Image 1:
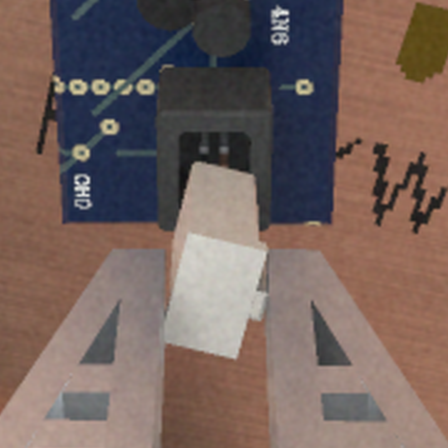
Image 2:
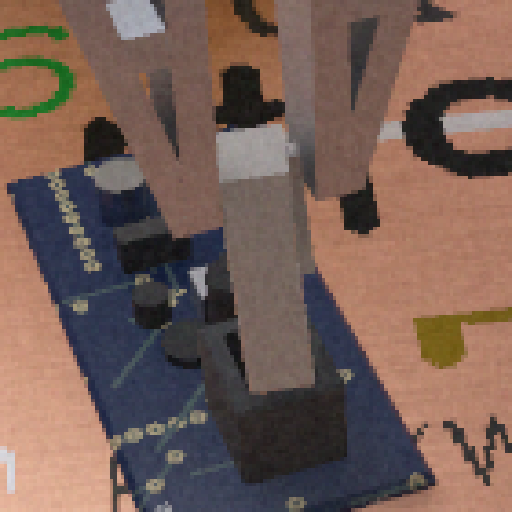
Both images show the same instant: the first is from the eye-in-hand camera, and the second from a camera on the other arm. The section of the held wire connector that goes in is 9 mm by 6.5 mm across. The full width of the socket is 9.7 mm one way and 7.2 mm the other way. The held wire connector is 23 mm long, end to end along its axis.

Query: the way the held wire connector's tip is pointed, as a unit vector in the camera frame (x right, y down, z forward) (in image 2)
[0.12, 0.77, 0.63]
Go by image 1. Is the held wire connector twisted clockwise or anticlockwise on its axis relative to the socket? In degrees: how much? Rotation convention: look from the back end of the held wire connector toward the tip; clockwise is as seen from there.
Clockwise, 14°
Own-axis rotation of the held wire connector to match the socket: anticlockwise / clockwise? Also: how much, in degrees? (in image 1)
Anticlockwise, 14°
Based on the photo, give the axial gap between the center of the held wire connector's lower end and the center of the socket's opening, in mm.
1.1 mm
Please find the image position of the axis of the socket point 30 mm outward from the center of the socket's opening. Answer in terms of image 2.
[248, 102]
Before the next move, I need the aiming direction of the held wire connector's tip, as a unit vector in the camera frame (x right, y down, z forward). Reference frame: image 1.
[0.01, -0.34, 0.94]
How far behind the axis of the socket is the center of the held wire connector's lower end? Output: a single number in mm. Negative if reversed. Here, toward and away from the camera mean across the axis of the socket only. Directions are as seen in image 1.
+3.3
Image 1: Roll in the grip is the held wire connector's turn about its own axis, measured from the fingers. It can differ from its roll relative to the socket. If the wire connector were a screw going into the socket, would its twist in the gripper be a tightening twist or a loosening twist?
It would be a tightening twist of 14 degrees.
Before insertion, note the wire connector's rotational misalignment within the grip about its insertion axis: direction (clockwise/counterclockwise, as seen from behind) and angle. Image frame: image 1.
Clockwise, 14°
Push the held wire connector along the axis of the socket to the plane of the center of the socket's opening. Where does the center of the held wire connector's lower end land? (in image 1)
[214, 202]
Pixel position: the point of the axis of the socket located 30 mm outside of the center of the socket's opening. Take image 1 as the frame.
[213, 354]
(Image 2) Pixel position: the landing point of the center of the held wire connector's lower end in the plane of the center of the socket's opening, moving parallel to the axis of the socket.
[280, 375]
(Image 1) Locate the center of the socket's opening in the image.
[214, 174]
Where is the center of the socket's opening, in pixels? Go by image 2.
[269, 355]
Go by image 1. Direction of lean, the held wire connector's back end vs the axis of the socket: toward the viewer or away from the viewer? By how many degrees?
Toward, 12°
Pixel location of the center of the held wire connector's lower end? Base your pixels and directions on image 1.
[214, 208]
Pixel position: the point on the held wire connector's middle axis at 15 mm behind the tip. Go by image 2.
[259, 231]
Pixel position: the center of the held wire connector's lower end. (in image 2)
[279, 367]
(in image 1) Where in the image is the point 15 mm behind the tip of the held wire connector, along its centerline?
[213, 262]
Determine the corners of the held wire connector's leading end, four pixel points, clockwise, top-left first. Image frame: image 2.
[245, 349], [308, 339], [315, 386], [249, 396]
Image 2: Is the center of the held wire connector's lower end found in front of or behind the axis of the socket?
In front
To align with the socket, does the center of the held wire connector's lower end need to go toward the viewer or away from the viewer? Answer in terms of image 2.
Away
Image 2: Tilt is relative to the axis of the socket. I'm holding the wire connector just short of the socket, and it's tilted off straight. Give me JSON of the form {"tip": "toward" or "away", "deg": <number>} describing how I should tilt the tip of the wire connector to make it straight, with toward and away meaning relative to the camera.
{"tip": "away", "deg": 11}
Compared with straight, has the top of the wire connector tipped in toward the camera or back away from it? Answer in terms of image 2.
It has tipped 11 degrees back away from the camera.
